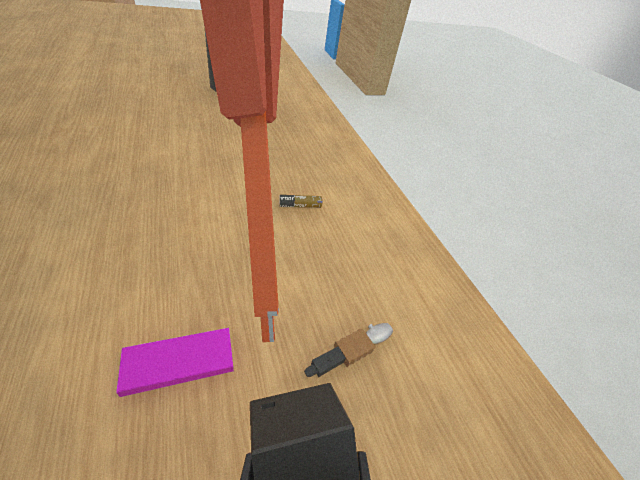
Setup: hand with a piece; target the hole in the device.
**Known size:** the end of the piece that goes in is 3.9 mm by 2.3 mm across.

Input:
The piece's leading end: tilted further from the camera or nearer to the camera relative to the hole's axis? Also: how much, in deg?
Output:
3° further

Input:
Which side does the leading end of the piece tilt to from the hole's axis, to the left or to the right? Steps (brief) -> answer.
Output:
Leading end at x=268, y=340
50 mm back along its center line: x=257, y=180
If it were straight, that would be at x=250, y=181
The difference has a component of 7.5 px to the right
At about 3.34 px/mm, that's 7.5 / 3.34 = 2.2 mm
Its rear end leans asin(2.2 / 50) = 3° that way, so its leading end points to the left
Answer: Left

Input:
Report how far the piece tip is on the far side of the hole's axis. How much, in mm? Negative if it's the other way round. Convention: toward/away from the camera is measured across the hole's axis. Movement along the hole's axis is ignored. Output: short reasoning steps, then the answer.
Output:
Leading end at x=268, y=340, hole at x=268, y=405
Gap along the axis ≈ 19.0 mm
Pushed straight in, it lands at x=275, y=398
Its miss has a component of 5.1 px further from the camera
Scale that way ≈ 1.77 px/mm
Offset = 5.1 / 1.77 = 2.9 mm
Answer: 2.9
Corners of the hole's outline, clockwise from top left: x=260, y=404, x=274, y=401, x=275, y=406, x=261, y=409
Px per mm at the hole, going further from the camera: 1.8
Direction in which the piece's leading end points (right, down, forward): [0.05, 0.99, 0.09]
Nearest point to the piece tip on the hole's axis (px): x=261, y=345
